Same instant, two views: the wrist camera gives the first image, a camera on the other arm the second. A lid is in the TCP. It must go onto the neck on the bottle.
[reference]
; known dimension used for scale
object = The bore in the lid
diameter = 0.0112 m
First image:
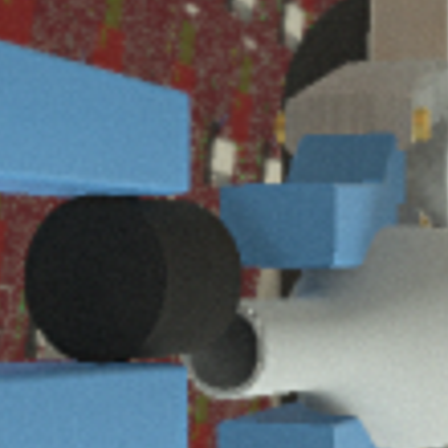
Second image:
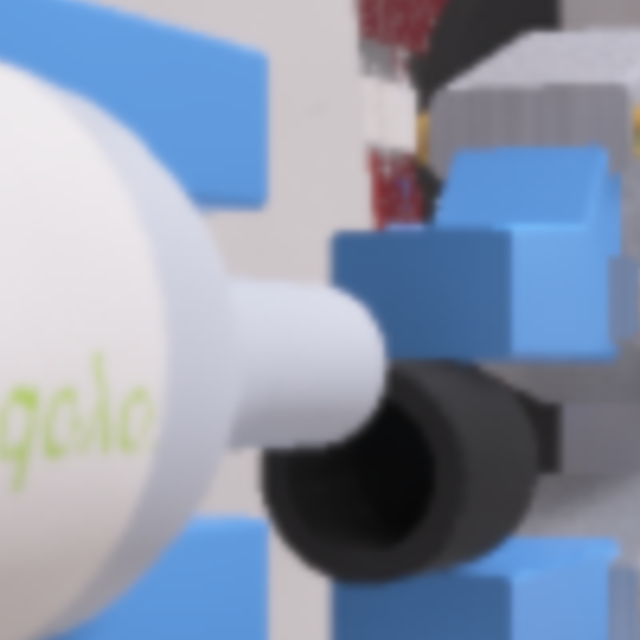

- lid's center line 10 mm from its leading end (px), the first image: [121, 278]
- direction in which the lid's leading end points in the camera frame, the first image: [0.54, -0.01, 0.84]
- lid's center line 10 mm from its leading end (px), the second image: [413, 466]
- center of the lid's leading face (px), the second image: [359, 473]

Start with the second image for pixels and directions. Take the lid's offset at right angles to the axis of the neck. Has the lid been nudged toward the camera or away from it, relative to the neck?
Away from it

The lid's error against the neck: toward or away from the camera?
Away
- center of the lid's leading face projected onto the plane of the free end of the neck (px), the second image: [306, 478]
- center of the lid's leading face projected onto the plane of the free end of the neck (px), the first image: [219, 278]
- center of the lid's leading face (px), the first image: [174, 277]
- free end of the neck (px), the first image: [222, 349]
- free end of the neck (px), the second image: [312, 365]
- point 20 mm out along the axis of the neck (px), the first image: [119, 355]
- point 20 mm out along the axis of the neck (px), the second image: [420, 366]

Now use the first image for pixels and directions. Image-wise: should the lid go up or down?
Down

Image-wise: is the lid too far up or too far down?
Too far up
